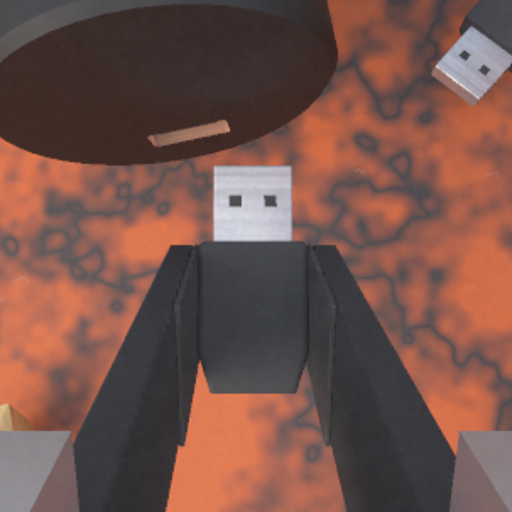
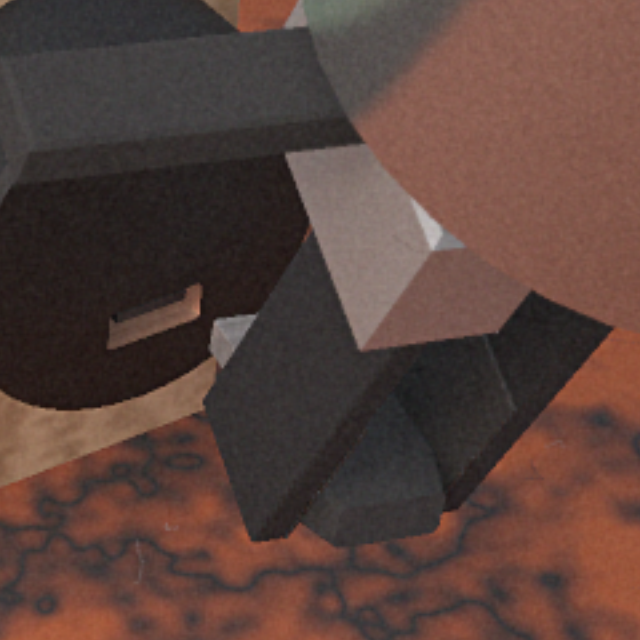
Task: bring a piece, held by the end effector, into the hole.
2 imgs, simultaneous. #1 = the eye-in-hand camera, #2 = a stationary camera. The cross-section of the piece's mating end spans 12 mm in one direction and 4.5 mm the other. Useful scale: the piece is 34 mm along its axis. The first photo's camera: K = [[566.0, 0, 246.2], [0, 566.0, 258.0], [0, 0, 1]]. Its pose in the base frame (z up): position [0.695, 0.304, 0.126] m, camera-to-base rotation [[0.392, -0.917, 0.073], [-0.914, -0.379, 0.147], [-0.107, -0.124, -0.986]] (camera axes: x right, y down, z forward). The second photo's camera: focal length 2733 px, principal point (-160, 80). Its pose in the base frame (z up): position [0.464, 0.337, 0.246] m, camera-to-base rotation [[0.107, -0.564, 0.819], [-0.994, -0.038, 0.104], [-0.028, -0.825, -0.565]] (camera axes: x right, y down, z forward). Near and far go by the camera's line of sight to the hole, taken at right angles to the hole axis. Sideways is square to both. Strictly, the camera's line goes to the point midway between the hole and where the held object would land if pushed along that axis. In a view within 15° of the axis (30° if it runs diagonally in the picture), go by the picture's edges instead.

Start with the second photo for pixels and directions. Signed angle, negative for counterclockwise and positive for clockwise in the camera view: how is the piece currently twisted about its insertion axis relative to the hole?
6°

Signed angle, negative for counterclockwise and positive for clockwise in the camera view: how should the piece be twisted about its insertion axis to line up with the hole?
-6°

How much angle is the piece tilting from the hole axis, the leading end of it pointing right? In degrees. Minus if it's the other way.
+8
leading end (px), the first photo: (252, 168)
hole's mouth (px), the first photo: (189, 133)
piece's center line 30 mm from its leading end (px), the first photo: (253, 362)
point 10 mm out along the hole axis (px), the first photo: (199, 193)
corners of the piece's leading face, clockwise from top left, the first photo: (213, 164), (292, 164), (289, 172), (215, 172)
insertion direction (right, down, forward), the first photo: [-0.17, -0.97, 0.14]
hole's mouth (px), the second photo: (155, 316)
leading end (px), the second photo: (257, 327)
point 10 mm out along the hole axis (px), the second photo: (201, 364)
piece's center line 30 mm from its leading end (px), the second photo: (372, 495)
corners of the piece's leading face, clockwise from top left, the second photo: (213, 318), (307, 305), (300, 336), (207, 348)
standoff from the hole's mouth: 0.008 m
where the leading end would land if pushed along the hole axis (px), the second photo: (219, 289)
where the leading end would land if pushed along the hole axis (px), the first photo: (243, 121)
